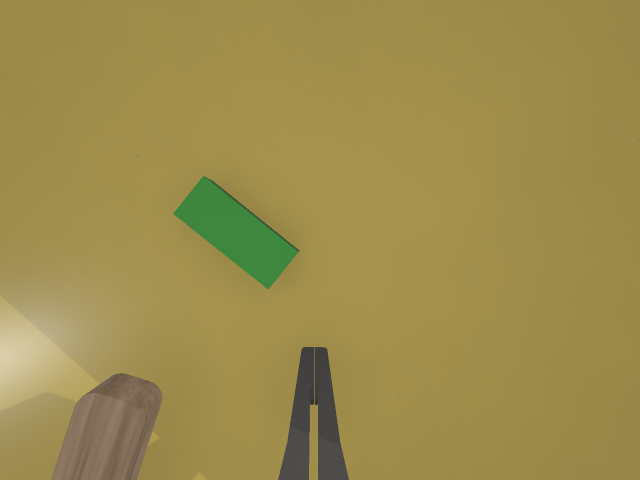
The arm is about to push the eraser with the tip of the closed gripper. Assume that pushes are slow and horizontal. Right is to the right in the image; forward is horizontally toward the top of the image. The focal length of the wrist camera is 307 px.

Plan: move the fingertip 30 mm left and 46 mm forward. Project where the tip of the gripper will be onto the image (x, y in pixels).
(248, 249)

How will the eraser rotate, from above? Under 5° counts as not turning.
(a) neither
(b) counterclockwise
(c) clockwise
a

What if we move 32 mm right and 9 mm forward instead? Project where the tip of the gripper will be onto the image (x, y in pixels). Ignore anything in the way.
(385, 328)
